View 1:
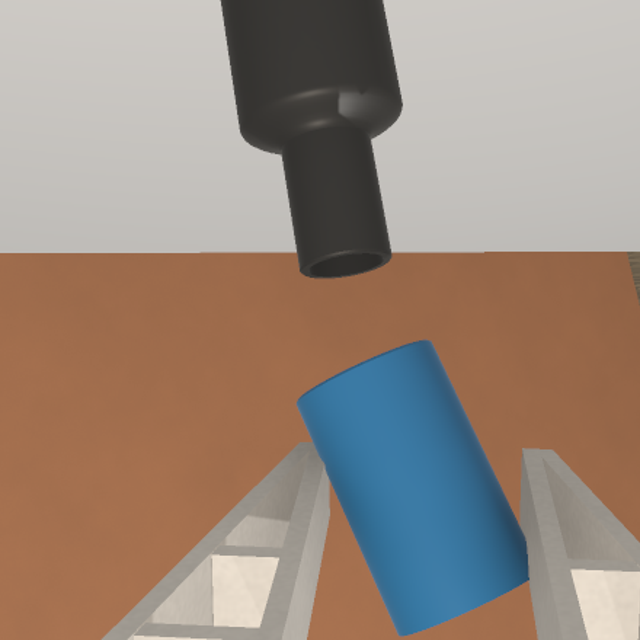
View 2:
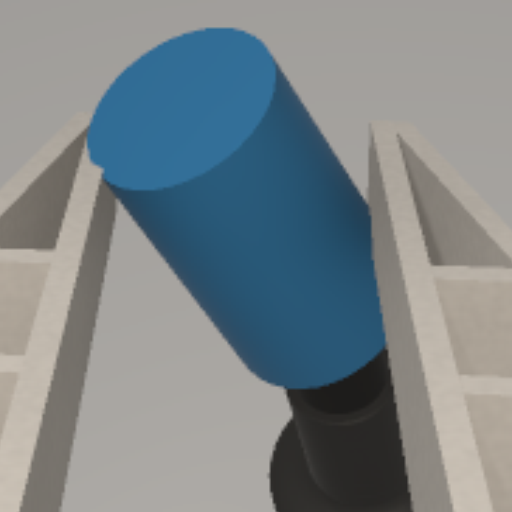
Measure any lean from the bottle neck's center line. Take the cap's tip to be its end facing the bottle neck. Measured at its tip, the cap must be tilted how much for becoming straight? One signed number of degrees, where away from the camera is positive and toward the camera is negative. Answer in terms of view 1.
+3°

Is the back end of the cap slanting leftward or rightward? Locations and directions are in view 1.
It slants rightward.

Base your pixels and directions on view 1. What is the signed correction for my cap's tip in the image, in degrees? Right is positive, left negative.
15°

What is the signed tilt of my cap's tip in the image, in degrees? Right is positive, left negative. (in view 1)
-15°

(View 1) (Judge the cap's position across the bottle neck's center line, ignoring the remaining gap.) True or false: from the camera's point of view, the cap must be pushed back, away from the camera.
True

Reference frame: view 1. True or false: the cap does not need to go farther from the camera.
False

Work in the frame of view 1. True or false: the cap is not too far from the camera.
True
